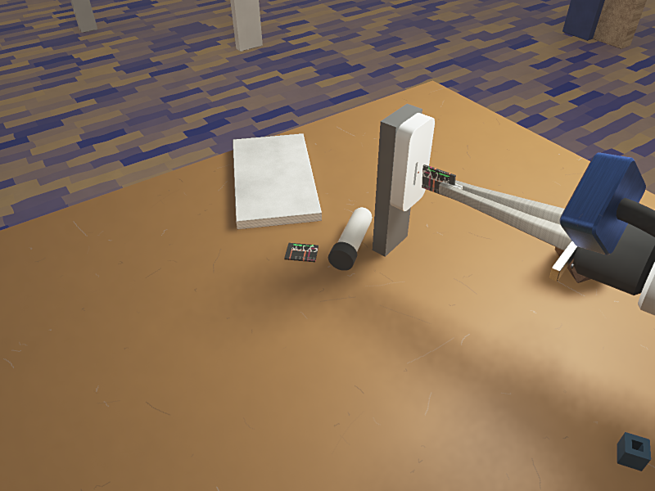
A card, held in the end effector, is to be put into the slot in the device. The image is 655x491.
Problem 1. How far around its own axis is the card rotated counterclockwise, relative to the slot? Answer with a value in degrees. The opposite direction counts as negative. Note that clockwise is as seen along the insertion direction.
1

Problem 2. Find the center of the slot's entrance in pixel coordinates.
(415, 174)

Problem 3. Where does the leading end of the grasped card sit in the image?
(422, 176)

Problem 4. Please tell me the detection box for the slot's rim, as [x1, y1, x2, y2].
[412, 161, 417, 187]

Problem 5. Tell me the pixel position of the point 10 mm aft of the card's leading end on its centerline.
(432, 179)

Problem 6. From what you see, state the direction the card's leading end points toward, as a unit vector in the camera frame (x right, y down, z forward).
[-0.76, -0.37, 0.53]

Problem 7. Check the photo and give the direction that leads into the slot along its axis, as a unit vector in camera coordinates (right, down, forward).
[-0.77, -0.42, 0.49]

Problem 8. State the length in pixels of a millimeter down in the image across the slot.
1.1

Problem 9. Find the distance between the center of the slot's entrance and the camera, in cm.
50.4 cm

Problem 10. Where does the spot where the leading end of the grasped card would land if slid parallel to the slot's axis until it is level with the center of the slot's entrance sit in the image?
(415, 173)

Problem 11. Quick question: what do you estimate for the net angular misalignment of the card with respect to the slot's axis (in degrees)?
4
